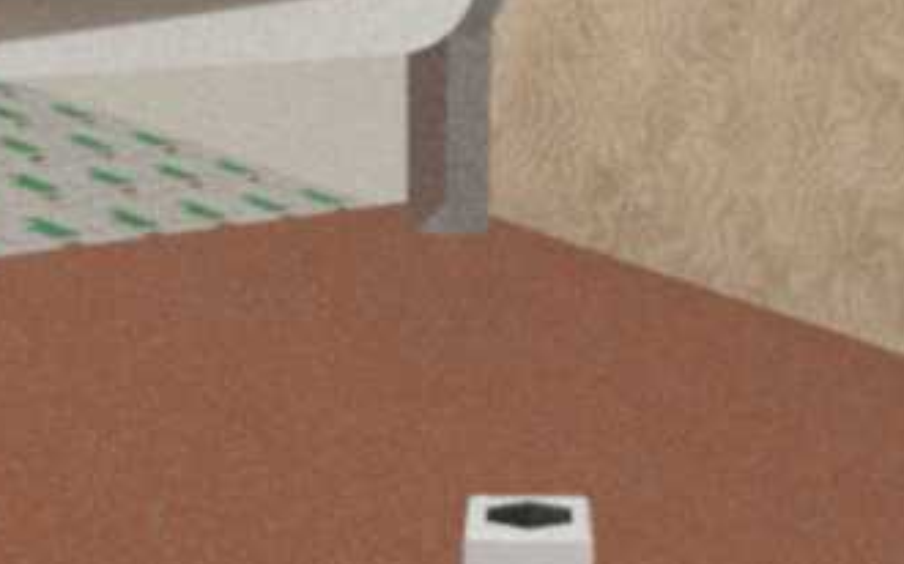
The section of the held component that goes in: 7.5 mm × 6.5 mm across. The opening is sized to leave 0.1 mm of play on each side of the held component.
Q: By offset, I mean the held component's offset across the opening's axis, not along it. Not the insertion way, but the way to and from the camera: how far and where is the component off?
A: 3.4 mm too far from the camera
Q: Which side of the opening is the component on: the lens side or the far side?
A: the far side
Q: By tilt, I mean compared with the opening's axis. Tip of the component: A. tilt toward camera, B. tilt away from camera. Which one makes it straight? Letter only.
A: A
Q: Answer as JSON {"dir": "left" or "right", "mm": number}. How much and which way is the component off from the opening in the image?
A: {"dir": "left", "mm": 6.9}
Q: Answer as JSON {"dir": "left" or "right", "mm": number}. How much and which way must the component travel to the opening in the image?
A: {"dir": "right", "mm": 6.9}
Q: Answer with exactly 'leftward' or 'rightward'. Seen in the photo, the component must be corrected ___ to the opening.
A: rightward
